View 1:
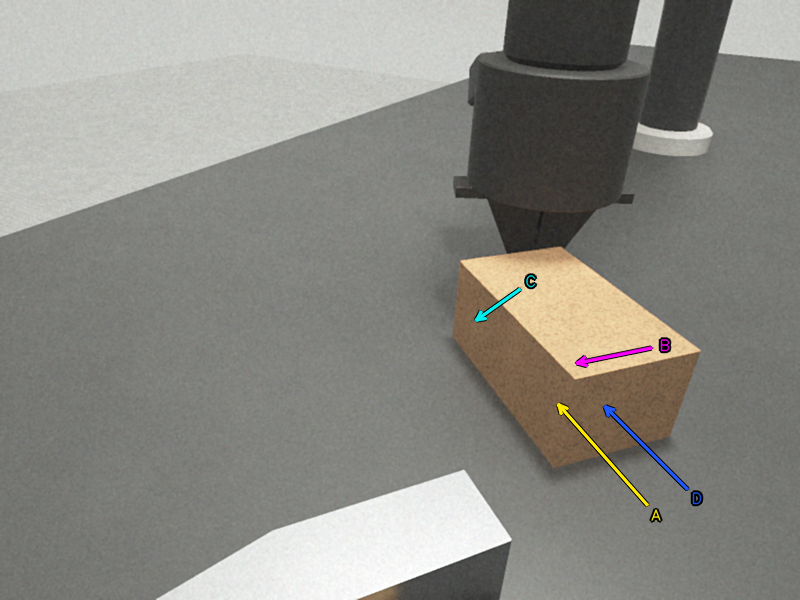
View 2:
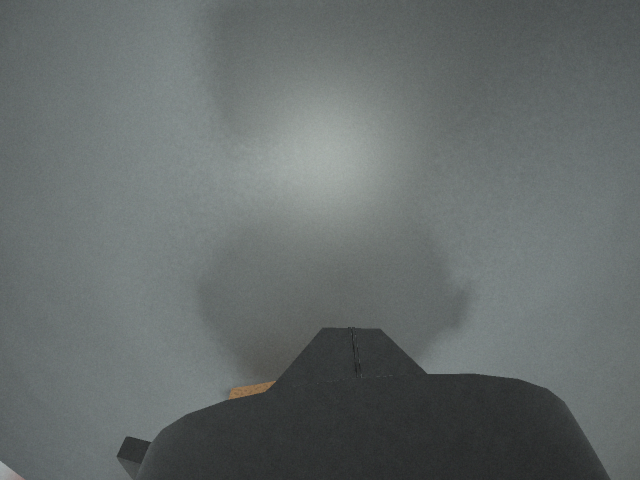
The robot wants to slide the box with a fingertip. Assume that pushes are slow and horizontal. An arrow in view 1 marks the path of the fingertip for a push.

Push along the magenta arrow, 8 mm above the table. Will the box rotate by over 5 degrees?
No
